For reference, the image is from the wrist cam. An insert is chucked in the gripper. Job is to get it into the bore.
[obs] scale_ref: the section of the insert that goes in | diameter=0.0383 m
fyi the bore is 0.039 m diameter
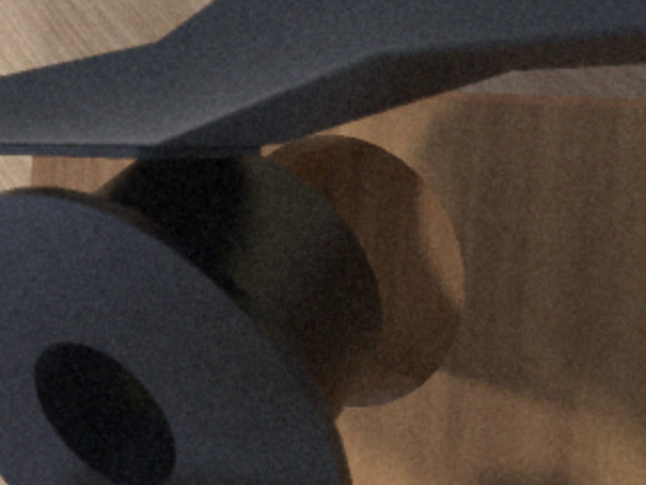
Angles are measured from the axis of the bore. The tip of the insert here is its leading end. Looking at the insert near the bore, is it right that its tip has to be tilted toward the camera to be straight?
Yes

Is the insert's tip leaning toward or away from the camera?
It's leaning away from the camera.

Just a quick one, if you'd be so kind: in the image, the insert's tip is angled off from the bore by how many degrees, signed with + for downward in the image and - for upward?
-24.8°

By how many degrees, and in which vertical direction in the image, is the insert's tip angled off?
24.8° up

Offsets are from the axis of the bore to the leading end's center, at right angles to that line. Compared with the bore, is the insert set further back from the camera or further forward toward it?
Further forward

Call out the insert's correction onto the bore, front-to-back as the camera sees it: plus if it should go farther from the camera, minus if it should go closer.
+0.9 mm

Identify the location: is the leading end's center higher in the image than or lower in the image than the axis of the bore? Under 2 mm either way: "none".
none
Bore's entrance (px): [328, 268]
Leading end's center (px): [229, 277]
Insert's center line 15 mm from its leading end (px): [168, 344]
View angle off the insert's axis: 44.1 deg
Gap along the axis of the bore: 22.9 mm
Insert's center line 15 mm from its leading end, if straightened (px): [146, 291]
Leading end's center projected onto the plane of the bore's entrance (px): [332, 261]
